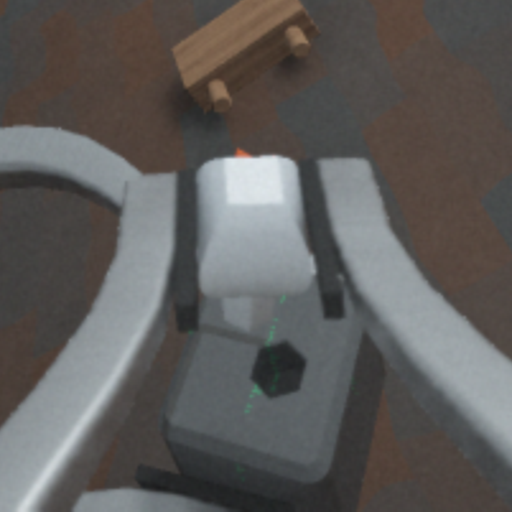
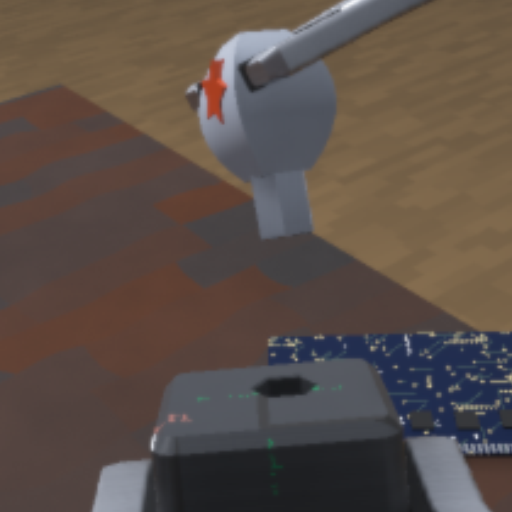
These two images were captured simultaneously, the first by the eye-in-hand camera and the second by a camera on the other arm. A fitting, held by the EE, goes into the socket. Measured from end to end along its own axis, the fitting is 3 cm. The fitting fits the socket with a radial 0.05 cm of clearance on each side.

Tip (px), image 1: (247, 306)
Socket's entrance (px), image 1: (277, 368)
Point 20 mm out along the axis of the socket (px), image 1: (255, 299)
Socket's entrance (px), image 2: (285, 385)
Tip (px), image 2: (288, 235)
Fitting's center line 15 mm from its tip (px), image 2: (270, 134)
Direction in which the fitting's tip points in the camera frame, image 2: [0.16, 0.98, -0.13]
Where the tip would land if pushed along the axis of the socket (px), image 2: (301, 384)
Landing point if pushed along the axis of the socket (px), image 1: (273, 382)
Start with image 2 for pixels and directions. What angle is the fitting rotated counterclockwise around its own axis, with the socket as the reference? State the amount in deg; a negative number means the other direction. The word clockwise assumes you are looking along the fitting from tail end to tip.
+23
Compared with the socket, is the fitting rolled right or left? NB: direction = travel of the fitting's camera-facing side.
Right
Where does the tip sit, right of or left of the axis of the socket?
Right
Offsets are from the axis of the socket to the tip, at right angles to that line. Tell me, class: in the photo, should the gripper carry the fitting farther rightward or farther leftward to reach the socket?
It should carry it farther leftward.
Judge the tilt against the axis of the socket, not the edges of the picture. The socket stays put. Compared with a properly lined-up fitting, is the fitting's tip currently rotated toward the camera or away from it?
The tip is rotated 12° toward the camera.
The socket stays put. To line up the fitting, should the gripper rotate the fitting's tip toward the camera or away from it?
Rotate the tip 12° away from the camera.
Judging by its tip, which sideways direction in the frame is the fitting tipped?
Right
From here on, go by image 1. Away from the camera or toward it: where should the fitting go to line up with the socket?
Away from it
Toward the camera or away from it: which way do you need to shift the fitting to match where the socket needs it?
Away
